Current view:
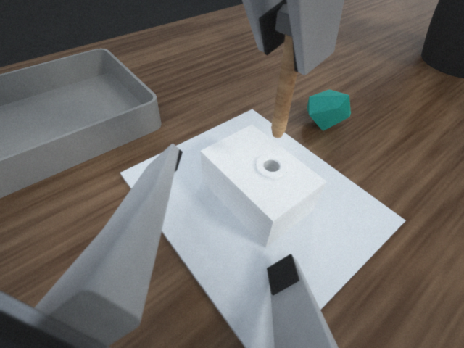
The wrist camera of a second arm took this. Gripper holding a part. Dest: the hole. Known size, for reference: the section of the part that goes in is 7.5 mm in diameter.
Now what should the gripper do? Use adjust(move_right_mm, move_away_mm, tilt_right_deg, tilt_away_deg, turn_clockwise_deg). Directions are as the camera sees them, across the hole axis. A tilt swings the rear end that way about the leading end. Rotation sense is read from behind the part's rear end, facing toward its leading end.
adjust(0.5, 0.6, 2, -1, 0)

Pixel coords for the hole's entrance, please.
(271, 164)

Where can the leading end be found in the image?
(277, 134)

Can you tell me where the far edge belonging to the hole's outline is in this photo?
(272, 159)

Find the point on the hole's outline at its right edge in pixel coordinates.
(279, 166)

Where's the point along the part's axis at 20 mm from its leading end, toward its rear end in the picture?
(283, 101)

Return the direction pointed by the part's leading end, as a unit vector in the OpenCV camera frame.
[-0.01, 0.68, 0.73]

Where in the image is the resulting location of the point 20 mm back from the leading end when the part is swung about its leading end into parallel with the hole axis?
(284, 102)

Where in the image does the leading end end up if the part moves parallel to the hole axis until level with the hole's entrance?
(270, 165)
